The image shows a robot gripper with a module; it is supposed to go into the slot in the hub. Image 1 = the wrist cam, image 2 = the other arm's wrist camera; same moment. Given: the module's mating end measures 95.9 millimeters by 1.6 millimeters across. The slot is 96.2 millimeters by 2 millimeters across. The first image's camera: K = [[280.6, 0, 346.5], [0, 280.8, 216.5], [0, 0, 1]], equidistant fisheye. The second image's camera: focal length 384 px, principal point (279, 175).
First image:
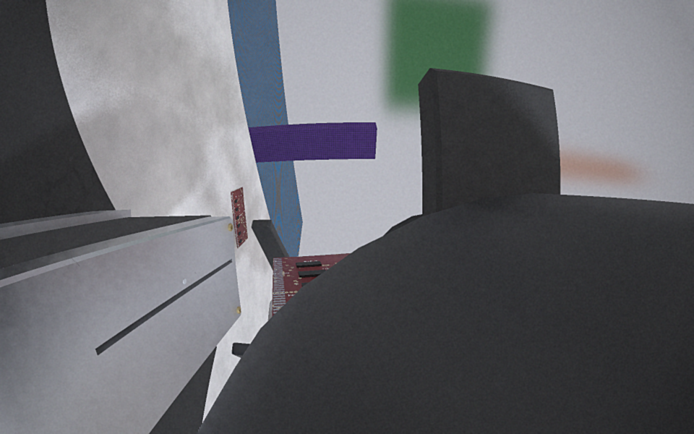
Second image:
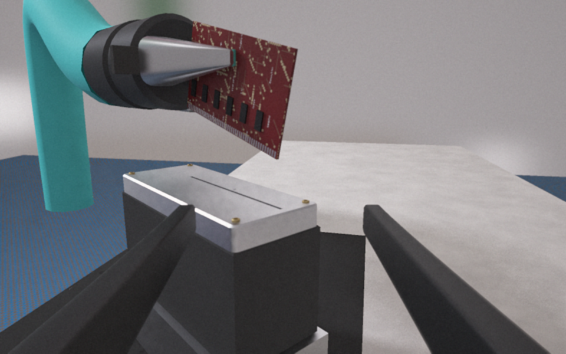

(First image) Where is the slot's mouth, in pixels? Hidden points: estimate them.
(185, 290)

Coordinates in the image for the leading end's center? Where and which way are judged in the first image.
(272, 294)

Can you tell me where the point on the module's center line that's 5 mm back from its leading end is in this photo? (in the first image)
(287, 293)

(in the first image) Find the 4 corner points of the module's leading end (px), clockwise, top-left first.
(273, 259), (273, 262), (274, 387), (272, 381)

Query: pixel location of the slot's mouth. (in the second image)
(229, 190)

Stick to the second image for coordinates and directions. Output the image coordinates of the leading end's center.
(226, 130)

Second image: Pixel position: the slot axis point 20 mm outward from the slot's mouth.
(228, 157)

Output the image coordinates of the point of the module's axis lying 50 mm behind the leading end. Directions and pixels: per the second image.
(236, 42)

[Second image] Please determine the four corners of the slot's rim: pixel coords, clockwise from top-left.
(190, 177), (193, 176), (280, 207), (277, 208)

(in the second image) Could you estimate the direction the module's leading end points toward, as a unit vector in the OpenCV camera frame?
[-0.16, 0.91, 0.39]

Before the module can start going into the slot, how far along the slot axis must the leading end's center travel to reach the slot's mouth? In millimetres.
35.9 mm

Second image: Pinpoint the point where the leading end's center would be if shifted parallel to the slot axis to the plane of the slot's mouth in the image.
(228, 188)

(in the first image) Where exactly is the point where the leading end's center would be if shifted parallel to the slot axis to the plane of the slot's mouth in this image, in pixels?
(178, 288)

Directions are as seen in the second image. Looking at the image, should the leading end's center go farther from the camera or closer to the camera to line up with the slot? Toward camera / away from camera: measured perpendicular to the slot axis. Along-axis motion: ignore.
Closer

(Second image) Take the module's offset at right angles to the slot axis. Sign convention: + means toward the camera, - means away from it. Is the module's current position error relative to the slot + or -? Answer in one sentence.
The error is -.

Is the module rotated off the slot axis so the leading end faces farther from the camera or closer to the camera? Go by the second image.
Farther

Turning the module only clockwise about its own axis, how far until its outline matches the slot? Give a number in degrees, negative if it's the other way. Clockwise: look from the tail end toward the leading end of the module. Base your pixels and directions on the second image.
0
